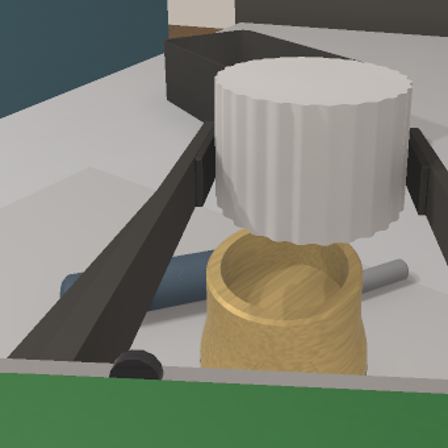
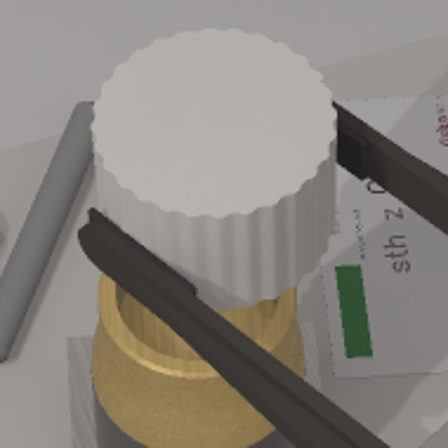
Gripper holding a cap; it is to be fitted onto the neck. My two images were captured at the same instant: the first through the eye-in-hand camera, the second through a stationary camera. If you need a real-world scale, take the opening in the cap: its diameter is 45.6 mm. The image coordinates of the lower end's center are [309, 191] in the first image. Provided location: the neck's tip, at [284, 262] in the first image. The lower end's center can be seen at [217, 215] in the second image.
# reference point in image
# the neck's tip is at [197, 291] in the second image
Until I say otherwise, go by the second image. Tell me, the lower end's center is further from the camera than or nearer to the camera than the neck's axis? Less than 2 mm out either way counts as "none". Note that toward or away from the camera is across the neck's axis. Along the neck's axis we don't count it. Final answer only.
further
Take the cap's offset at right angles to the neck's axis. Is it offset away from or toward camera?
Away
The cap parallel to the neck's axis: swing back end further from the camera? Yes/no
no
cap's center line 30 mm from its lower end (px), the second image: [214, 126]
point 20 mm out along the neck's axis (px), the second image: [196, 239]
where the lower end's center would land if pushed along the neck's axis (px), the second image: [217, 273]
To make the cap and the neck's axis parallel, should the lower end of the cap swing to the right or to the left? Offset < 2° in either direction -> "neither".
neither
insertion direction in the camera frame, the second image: [0.01, 0.58, 0.81]
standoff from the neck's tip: 22 mm
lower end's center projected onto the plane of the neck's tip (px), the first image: [307, 263]
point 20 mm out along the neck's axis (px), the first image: [285, 198]
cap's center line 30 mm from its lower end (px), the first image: [312, 84]
